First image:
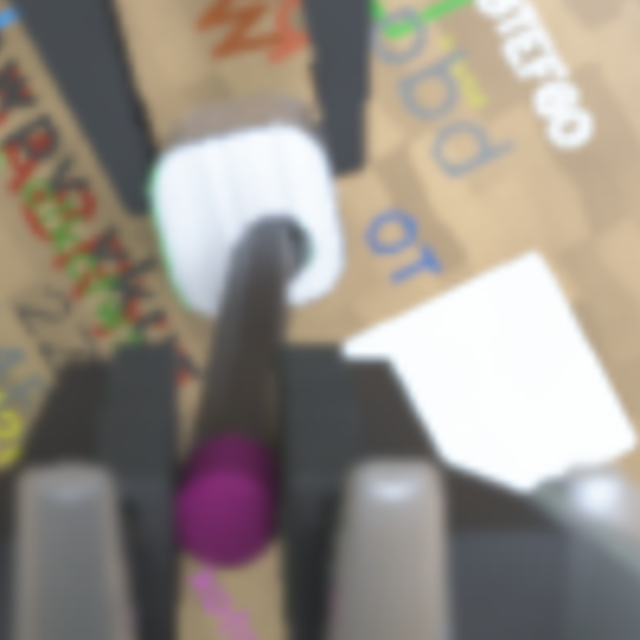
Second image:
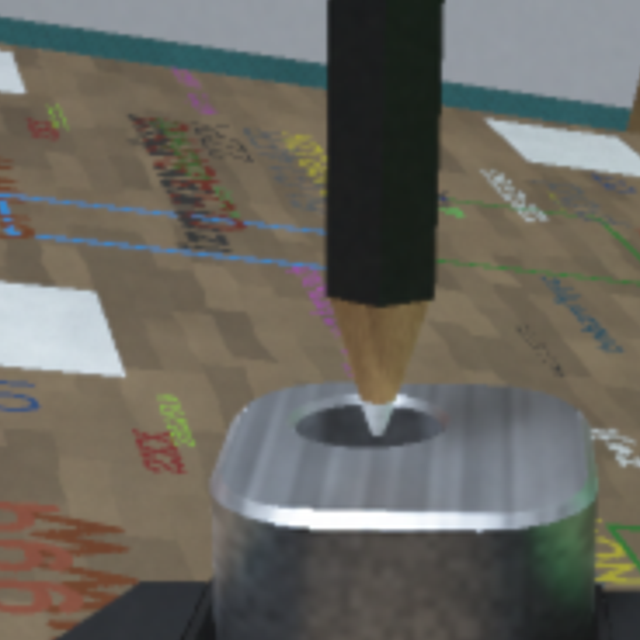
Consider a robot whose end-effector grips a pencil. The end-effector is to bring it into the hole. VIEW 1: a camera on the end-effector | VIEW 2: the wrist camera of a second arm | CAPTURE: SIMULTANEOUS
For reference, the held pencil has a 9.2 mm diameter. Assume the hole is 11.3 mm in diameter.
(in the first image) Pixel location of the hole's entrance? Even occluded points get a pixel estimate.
(276, 250)
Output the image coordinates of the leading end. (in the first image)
(266, 231)
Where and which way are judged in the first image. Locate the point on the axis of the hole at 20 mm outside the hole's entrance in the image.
(276, 286)
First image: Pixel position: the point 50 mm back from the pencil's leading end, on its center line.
(253, 322)
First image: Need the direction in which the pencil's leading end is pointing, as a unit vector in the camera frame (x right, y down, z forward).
[0.05, -0.32, 0.95]
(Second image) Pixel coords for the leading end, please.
(377, 433)
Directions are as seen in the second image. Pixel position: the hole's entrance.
(368, 420)
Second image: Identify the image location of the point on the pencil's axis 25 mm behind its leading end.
(384, 106)
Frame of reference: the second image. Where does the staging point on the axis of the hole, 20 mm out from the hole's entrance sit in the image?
(367, 164)
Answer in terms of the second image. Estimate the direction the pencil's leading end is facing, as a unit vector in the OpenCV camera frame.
[-0.03, 0.93, 0.36]
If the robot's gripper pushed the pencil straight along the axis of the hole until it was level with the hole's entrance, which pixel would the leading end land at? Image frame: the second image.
(377, 434)
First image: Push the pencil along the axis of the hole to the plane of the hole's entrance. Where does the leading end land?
(266, 231)
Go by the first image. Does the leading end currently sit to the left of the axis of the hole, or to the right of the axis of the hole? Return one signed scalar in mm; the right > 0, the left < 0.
-1.5
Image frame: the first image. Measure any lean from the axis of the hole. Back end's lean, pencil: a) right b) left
b
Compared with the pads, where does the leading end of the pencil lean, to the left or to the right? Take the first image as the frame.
Right
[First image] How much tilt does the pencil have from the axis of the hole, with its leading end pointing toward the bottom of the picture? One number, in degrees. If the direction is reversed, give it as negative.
1
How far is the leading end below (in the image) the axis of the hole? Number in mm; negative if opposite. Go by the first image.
-3.0
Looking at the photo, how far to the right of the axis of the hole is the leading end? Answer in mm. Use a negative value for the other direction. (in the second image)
0.7
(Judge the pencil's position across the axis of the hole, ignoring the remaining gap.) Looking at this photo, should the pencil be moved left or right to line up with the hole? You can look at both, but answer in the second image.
It should be moved left.
